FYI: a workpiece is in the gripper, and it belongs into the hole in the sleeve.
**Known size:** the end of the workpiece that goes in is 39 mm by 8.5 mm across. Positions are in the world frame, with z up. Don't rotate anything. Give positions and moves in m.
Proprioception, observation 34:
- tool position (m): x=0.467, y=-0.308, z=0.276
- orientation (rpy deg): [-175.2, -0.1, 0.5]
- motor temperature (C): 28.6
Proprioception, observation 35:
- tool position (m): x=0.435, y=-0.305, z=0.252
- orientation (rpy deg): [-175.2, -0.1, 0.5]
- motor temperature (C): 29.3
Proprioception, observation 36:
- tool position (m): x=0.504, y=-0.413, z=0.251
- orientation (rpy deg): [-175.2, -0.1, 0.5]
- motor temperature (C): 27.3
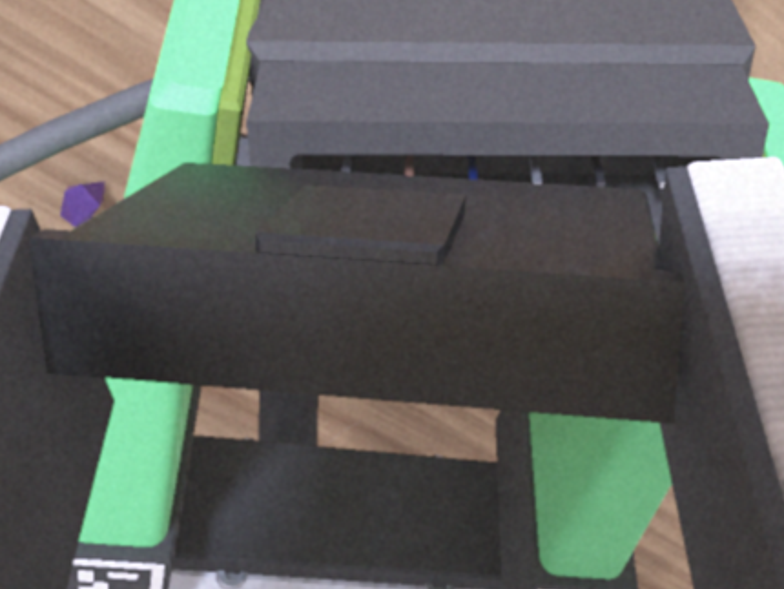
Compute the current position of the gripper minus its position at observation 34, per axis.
x=0.037, y=-0.105, z=-0.025
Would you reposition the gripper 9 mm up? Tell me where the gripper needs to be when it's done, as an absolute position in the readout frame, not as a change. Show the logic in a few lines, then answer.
Now at x=0.504, y=-0.413, z=0.251
Move by x=0.000, y=0.000, z=0.009
x: 0.504 + 0.000 = 0.504
y: -0.413 + 0.000 = -0.413
z: 0.251 + 0.009 = 0.260
Final answer: x=0.504, y=-0.413, z=0.260
